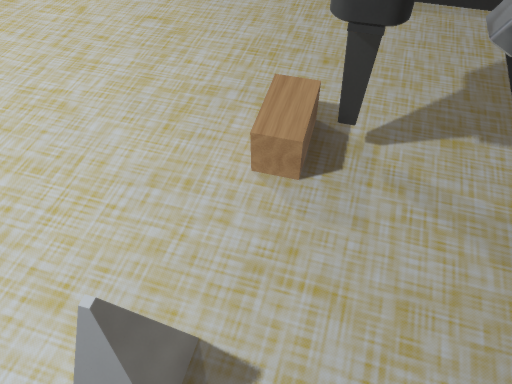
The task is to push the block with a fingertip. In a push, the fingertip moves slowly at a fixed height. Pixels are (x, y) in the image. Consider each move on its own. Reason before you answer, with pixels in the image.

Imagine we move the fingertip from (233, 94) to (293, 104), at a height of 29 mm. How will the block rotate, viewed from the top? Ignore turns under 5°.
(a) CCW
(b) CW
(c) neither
Center of mass: (286, 125)
Looking along the push, its line passes 24 mm left of the center of mass.
Pushing on the left turns it clockwise.
Answer: b

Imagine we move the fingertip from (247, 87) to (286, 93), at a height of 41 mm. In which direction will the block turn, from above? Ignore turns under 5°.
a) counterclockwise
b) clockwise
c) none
Center of mass: (286, 125)
Looking along the push, its line passes 23 mm left of the center of mass.
Pushing on the left turns it clockwise.
Answer: b

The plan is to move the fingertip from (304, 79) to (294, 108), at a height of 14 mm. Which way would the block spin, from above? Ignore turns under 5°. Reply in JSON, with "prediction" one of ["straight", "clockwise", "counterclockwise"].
Center of mass: (286, 125)
The line of the push goes through the center of mass.
That leaves almost no lever to turn it.
Answer: {"prediction": "straight"}
